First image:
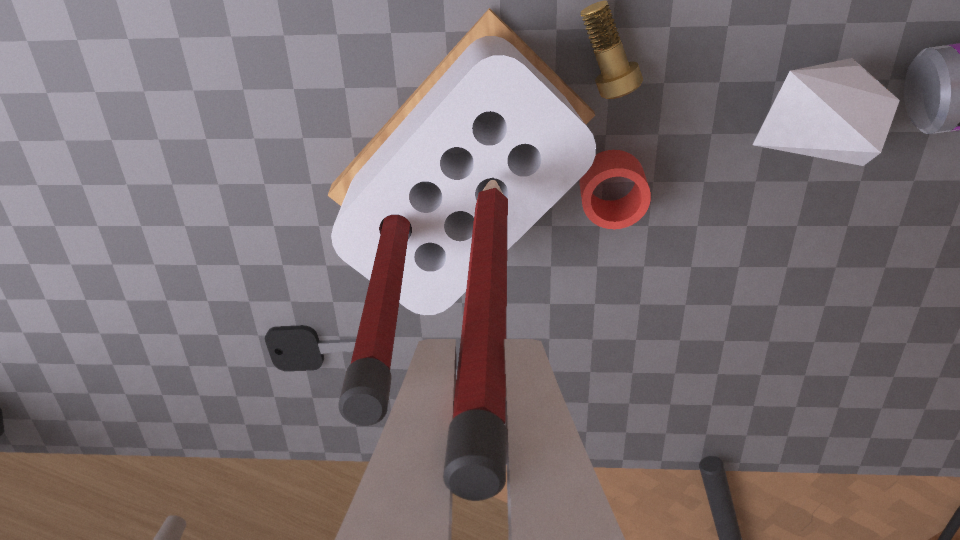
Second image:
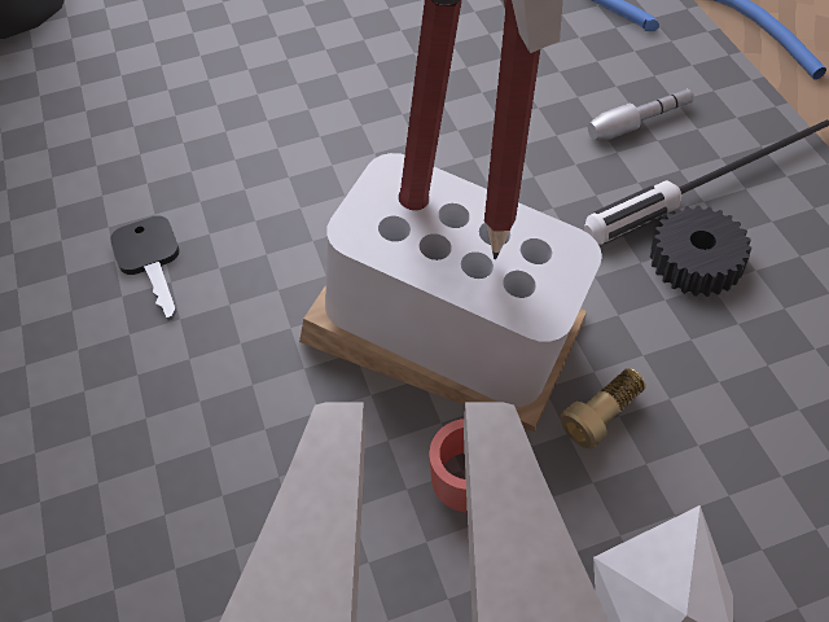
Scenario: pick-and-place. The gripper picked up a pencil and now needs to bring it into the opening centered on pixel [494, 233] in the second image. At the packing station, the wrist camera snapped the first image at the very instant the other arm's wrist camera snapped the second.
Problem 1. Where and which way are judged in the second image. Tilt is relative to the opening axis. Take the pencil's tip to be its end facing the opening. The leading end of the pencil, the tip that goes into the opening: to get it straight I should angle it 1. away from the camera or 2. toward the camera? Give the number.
1
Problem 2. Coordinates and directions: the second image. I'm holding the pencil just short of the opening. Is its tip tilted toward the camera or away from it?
Toward the camera.
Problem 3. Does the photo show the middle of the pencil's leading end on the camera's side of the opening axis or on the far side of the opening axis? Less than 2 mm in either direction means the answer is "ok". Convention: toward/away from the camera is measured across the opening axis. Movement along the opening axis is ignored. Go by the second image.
camera's side
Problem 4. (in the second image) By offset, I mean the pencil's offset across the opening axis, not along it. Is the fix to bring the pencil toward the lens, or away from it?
Away from the lens, 11.6 mm.
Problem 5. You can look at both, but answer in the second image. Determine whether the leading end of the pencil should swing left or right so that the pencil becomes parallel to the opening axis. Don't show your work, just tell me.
left
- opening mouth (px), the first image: [456, 163]
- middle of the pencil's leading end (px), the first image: [493, 178]
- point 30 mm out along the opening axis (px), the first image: [458, 196]
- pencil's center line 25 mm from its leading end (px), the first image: [490, 213]
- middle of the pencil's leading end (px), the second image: [495, 258]
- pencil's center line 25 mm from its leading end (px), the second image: [501, 204]
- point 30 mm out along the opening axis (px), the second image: [512, 171]
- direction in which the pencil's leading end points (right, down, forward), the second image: [-0.01, 0.59, 0.81]
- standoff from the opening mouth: 2.2 mm
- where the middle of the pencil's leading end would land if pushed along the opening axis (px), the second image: [494, 262]
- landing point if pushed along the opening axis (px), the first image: [492, 176]
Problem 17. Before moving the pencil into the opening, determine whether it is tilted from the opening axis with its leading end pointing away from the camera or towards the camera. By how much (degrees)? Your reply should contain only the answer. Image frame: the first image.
3° towards
